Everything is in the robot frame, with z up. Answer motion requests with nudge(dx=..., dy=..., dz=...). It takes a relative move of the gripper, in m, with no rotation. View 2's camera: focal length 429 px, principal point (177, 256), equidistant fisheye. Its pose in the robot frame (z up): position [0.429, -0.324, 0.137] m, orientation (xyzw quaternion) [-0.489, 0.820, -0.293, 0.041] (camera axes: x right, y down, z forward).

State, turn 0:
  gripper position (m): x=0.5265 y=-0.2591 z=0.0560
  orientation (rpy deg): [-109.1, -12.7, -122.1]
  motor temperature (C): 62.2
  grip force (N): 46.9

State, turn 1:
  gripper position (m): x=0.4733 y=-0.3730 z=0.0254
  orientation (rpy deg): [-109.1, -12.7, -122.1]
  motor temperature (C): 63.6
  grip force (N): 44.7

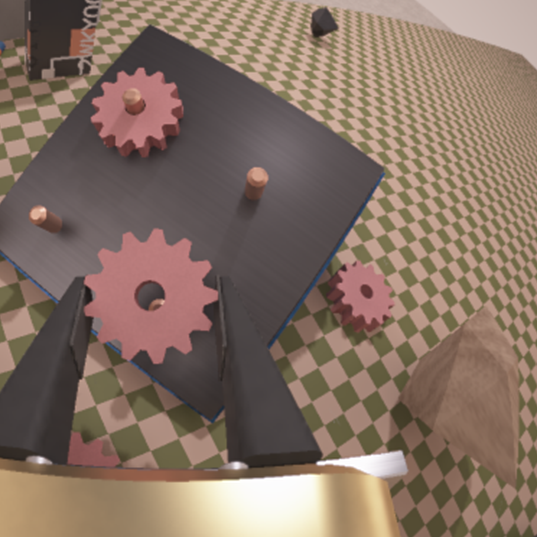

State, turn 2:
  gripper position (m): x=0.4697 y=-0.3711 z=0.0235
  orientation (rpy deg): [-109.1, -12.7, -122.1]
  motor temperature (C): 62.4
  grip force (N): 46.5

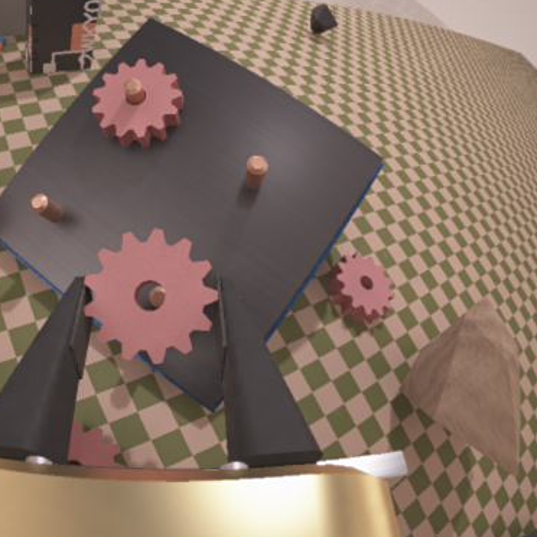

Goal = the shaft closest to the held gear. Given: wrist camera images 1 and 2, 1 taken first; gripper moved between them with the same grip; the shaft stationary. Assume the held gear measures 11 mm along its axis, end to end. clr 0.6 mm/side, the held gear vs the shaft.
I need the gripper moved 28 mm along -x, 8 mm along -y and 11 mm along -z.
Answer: nudge(dx=-0.0280, dy=-0.0080, dz=-0.0110)
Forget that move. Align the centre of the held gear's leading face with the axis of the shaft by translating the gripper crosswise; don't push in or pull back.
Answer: nudge(dx=0.0009, dy=-0.0003, dz=0.0004)
